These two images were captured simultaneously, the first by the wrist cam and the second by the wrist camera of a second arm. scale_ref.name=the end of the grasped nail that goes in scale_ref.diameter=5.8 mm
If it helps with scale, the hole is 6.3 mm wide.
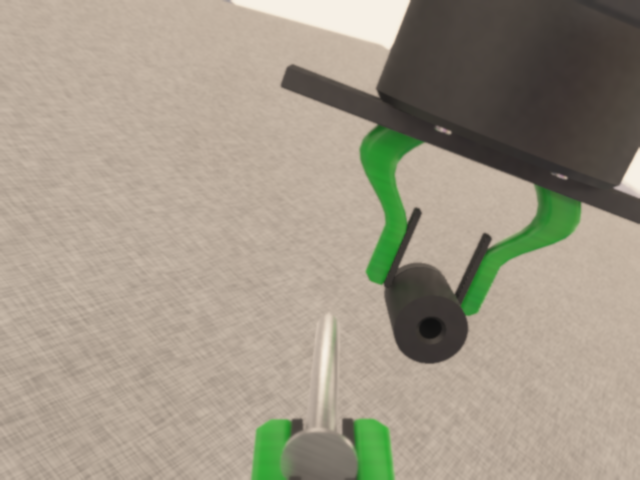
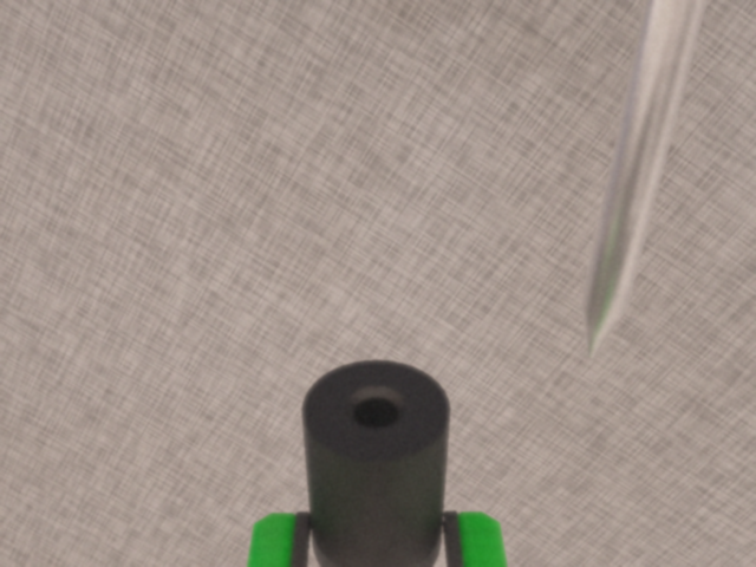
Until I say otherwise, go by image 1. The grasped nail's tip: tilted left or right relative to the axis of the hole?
right
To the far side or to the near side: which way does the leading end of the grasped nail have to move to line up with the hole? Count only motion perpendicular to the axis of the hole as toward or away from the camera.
far side
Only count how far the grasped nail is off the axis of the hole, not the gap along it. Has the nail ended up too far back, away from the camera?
No
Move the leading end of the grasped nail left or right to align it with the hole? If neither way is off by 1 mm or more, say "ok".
right
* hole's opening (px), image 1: (431, 330)
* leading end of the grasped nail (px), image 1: (329, 312)
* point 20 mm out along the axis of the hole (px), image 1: (444, 365)
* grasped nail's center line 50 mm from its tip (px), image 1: (321, 421)
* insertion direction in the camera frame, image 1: [0.00, -0.29, 0.96]
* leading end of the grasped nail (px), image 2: (591, 355)
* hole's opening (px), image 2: (376, 406)
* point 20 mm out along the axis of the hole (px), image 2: (375, 285)
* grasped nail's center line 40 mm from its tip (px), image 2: (662, 58)
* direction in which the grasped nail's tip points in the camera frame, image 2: [-0.04, 0.84, 0.54]
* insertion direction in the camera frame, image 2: [0.00, 0.84, 0.55]
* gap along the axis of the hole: 7.2 mm
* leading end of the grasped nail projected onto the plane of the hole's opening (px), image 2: (583, 395)
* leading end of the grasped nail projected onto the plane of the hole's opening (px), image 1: (328, 301)
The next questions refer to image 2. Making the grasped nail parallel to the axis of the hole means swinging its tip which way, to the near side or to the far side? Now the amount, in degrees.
far side, 1°
